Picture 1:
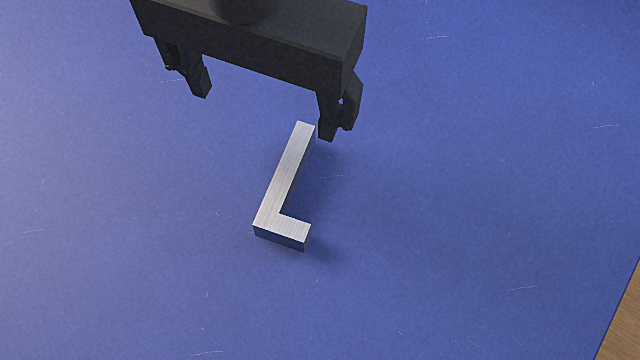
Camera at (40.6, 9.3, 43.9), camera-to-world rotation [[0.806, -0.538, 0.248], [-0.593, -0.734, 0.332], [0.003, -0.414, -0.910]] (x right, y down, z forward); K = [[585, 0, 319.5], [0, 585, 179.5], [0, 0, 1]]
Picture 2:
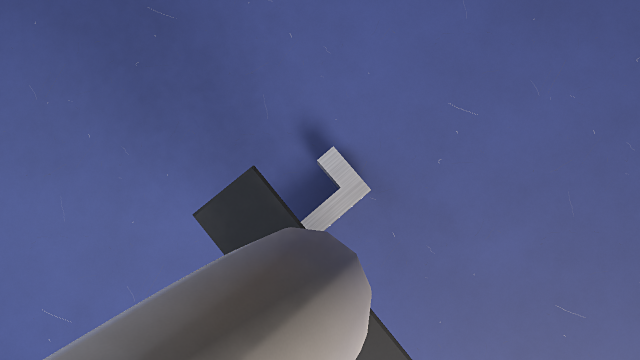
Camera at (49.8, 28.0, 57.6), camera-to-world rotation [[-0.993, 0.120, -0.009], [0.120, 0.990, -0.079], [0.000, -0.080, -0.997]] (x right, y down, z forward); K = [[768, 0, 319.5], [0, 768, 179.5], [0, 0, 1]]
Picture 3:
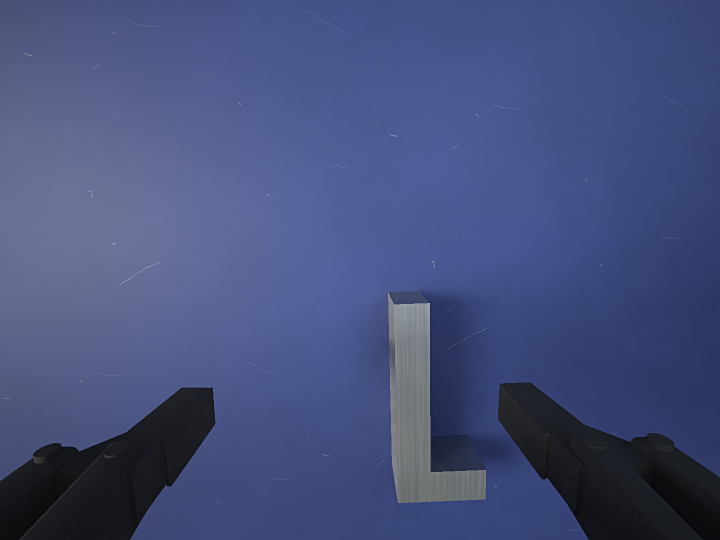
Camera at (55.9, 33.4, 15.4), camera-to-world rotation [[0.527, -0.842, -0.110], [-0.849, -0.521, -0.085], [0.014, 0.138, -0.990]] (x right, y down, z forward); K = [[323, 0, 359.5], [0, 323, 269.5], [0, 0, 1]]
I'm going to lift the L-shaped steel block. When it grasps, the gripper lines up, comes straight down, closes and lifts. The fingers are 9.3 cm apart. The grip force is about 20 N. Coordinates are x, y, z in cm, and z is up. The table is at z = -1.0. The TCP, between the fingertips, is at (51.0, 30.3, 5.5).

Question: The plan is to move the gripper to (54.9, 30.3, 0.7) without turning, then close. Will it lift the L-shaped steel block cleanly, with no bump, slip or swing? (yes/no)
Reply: no
